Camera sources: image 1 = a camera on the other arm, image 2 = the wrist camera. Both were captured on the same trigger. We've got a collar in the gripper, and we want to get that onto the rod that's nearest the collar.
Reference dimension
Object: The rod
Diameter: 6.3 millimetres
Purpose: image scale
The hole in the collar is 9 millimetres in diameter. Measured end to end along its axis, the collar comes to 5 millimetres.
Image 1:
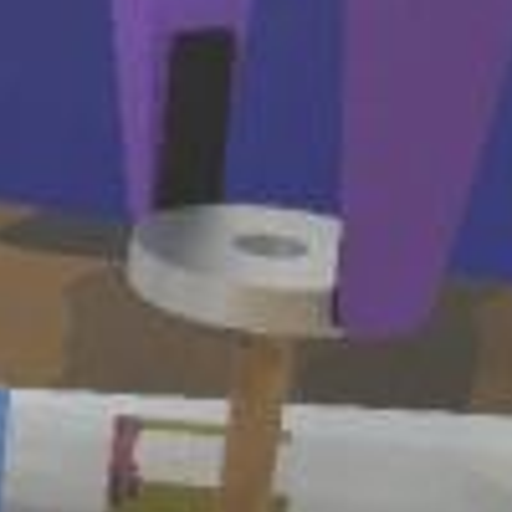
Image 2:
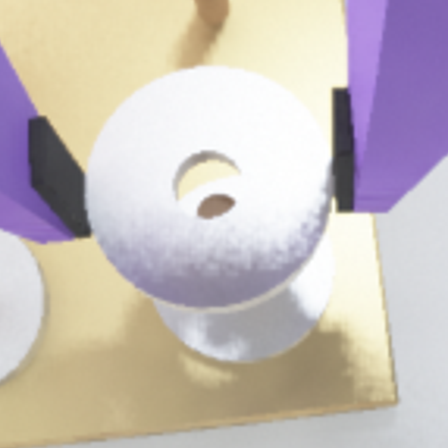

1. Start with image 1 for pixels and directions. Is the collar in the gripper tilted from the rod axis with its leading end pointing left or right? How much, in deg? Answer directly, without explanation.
0.0°

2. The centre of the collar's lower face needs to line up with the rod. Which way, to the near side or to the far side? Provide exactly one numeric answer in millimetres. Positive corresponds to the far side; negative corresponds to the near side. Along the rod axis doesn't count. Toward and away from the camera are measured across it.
0.8

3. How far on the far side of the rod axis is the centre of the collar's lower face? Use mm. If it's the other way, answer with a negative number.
-0.8

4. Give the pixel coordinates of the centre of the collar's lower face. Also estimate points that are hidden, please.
[264, 290]

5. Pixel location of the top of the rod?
[265, 340]

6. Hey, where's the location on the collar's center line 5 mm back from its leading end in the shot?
[270, 248]

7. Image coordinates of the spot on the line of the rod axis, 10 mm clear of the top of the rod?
[276, 257]

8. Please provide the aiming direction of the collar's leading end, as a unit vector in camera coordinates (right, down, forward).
[-0.07, 0.91, 0.42]

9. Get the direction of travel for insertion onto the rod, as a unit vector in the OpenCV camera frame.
[-0.07, 0.91, 0.42]

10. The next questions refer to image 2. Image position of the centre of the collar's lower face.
[212, 194]

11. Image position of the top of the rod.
[218, 214]

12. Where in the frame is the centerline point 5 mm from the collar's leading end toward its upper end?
[208, 184]

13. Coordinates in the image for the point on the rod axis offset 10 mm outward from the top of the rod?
[210, 195]

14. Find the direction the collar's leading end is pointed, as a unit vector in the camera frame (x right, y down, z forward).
[0.02, 0.15, 0.99]

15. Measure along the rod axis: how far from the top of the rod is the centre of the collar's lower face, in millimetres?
6.2 mm

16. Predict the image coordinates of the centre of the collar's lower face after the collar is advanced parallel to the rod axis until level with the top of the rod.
[216, 206]

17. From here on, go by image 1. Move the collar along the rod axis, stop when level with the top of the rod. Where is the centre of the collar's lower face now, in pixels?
[257, 341]
